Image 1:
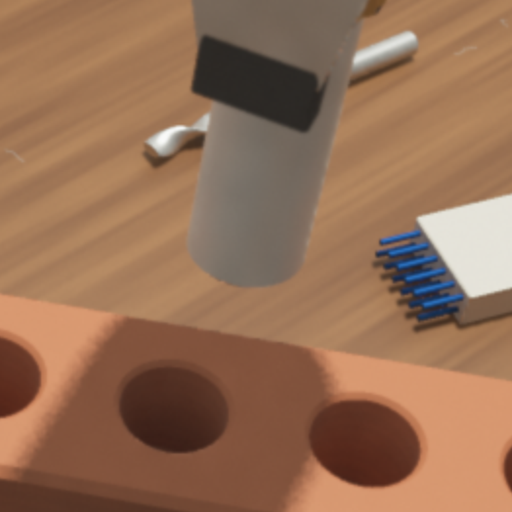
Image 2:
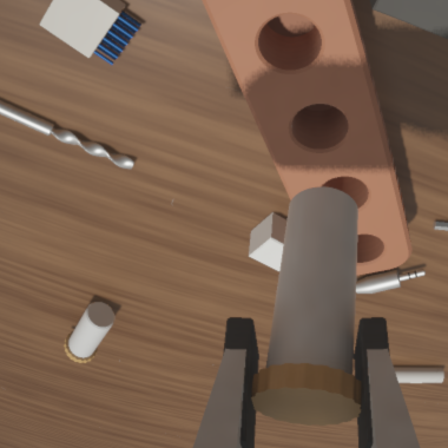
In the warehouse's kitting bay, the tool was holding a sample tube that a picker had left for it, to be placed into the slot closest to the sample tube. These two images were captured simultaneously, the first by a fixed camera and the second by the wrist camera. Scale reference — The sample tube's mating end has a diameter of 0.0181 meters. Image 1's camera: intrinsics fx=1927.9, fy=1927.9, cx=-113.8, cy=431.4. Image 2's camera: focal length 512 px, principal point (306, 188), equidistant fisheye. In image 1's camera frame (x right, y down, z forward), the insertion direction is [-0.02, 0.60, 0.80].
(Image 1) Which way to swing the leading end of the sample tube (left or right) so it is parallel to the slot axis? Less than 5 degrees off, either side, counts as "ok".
ok
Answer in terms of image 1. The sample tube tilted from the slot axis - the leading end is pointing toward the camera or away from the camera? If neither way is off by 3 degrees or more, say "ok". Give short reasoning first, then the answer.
Leading end at (244, 251)
20 mm back along its center line: (267, 149)
If it were straight, that would be at (267, 157)
The difference has a component of 8.9 px away from the camera
At about 4.81 px/mm, that's 8.9 / 4.81 = 1.9 mm
Its back end leans asin(1.9 / 20) = 5° that way, so its leading end points toward the camera
So: toward
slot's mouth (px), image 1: (174, 406)
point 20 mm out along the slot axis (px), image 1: (191, 330)
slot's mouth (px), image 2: (319, 128)
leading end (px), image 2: (323, 208)
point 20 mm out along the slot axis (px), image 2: (321, 169)
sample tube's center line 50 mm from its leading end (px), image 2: (307, 390)
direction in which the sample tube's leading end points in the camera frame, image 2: [0.09, -0.71, 0.70]
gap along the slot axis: 41.7 mm
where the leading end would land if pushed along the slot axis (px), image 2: (320, 115)
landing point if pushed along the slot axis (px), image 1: (203, 418)
